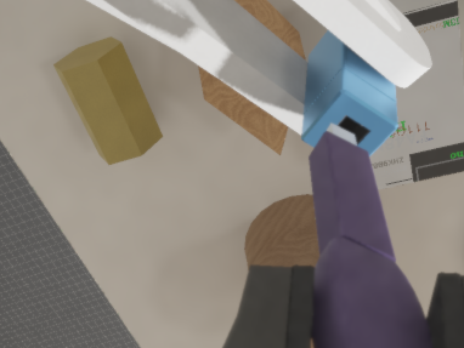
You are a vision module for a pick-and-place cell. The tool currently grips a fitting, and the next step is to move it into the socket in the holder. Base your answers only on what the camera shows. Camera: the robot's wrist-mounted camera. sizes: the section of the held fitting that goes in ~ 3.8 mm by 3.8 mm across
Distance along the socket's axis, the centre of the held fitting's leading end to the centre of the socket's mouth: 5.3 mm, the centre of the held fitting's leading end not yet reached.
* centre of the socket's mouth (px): x=348, y=133
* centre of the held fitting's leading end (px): x=335, y=139
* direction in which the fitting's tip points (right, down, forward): [0.00, -0.65, 0.76]
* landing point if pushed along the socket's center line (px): x=336, y=117

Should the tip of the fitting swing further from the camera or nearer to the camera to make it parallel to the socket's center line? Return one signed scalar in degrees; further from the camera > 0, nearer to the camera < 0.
-9

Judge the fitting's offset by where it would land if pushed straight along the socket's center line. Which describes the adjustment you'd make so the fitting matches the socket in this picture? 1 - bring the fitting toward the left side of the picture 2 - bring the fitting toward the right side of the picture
2

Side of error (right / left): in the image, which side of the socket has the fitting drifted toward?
Left

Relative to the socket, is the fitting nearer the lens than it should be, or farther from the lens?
Nearer

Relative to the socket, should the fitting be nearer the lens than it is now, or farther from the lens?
Farther

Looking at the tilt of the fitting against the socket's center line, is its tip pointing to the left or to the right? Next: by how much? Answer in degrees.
left, 6 degrees

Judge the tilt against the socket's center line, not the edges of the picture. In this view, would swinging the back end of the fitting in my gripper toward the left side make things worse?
No

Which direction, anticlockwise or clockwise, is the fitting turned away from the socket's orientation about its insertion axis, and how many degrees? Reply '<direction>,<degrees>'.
anticlockwise,5
